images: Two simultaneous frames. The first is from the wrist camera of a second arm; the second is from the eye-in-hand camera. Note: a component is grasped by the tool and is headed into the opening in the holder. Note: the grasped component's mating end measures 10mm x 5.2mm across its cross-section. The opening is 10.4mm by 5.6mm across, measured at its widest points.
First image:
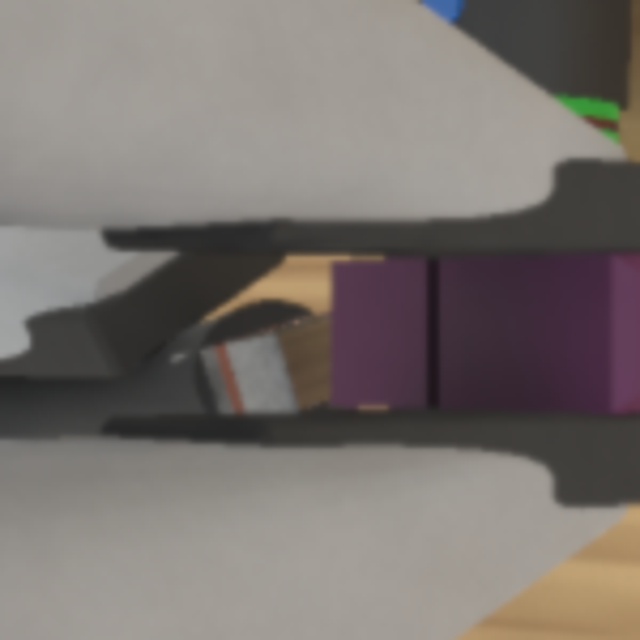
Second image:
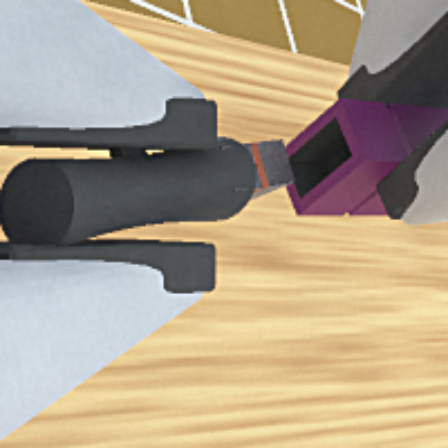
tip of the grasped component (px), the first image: (341, 354)
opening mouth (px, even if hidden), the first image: (415, 333)
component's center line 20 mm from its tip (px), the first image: (152, 393)
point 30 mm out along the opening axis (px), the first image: (118, 333)
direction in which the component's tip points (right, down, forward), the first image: [0.81, -0.14, -0.57]
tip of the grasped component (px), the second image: (261, 172)
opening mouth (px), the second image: (317, 158)
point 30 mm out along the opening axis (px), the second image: (115, 149)
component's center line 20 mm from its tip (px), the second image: (131, 192)
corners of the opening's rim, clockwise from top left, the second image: (285, 160), (335, 116), (352, 155), (300, 199)
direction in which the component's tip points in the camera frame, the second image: [0.61, -0.12, 0.78]
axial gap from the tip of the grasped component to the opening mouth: 8.7 mm
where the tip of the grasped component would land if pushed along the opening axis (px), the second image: (314, 174)
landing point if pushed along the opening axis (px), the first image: (434, 354)

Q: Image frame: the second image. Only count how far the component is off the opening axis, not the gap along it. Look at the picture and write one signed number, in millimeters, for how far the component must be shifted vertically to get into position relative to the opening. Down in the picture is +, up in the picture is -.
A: -2.0 mm

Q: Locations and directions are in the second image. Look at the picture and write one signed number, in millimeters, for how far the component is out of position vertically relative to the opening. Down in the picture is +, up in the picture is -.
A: +2.0 mm

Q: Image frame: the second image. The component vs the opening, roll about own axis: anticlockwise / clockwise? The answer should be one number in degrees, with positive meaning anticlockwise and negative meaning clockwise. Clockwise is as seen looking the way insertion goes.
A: -14.1

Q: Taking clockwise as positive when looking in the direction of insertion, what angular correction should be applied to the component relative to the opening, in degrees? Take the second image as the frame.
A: -14.1°

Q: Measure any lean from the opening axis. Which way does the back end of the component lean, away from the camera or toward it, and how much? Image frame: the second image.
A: Toward the camera, 4.4 degrees.

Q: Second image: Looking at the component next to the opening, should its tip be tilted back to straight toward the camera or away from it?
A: Its tip should be tilted back toward the camera.

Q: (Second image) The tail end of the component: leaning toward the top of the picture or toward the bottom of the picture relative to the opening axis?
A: down

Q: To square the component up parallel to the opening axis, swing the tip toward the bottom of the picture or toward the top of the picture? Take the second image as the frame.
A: down

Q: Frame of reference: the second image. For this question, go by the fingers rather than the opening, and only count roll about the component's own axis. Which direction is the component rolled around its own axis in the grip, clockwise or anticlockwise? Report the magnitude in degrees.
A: 16.7° anticlockwise

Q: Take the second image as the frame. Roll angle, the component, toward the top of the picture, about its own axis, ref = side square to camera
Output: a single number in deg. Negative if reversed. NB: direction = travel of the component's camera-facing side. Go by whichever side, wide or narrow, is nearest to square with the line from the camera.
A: 10.8
